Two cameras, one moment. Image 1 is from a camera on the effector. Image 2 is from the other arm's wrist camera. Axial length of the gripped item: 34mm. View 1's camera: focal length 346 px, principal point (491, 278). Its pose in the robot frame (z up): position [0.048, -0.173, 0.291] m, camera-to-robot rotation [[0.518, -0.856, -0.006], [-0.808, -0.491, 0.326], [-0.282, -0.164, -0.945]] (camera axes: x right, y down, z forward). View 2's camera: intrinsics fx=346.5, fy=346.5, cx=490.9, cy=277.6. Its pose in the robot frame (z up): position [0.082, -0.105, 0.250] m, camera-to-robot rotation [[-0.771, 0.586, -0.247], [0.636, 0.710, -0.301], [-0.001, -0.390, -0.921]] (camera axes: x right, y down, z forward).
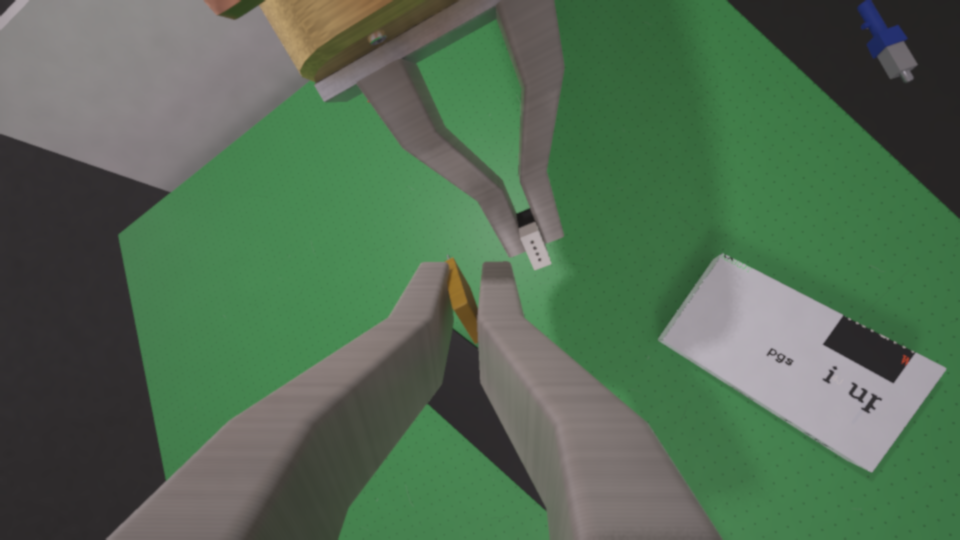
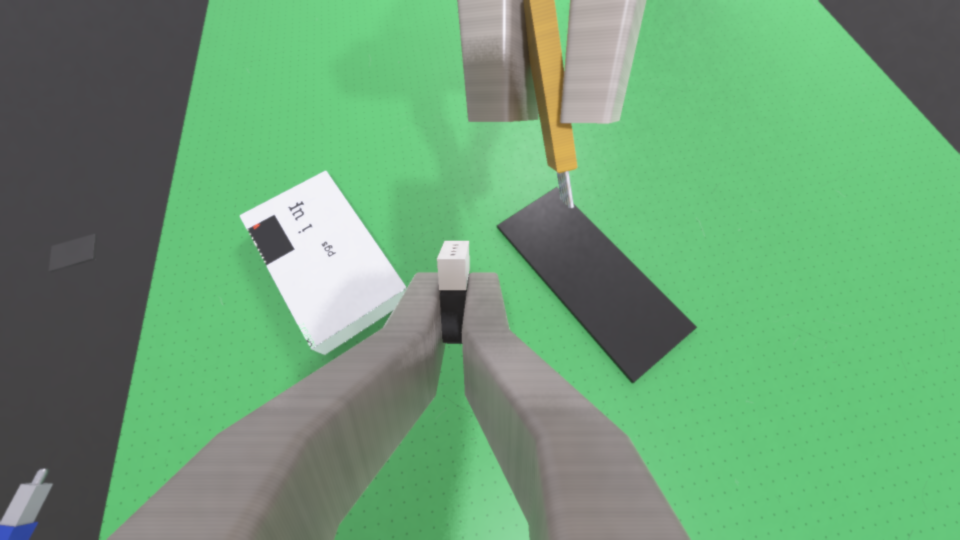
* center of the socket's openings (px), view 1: (536, 251)
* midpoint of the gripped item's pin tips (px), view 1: (453, 265)
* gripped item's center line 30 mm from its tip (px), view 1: (468, 314)
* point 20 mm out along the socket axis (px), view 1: (543, 281)
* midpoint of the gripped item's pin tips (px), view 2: (567, 203)
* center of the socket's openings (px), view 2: (454, 249)
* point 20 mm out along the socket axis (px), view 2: (450, 164)
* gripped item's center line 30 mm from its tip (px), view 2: (539, 24)
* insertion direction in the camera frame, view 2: [0.00, 0.92, 0.39]
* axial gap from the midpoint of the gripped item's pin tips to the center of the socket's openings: 13.9 mm
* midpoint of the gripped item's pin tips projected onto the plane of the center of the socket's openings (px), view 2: (561, 268)
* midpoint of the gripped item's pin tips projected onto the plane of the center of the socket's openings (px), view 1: (457, 246)

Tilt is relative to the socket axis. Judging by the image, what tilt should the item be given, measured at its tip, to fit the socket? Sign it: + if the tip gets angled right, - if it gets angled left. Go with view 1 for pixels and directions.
12°

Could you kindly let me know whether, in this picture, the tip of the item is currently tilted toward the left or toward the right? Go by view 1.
The tip is tilted toward the left.

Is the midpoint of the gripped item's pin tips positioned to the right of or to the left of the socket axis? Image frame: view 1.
left

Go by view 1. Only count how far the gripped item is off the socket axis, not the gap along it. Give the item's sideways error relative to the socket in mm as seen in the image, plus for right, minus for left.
-27.3 mm

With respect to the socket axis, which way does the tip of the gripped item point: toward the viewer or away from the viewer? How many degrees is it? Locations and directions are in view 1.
away, 6 degrees

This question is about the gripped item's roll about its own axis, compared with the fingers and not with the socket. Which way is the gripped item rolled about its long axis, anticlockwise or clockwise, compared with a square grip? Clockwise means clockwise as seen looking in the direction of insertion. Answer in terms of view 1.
anticlockwise

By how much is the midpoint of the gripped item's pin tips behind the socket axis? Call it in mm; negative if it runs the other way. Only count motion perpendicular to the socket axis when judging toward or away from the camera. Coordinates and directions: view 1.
-3.2

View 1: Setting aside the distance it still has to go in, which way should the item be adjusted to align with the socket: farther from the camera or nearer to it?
Farther
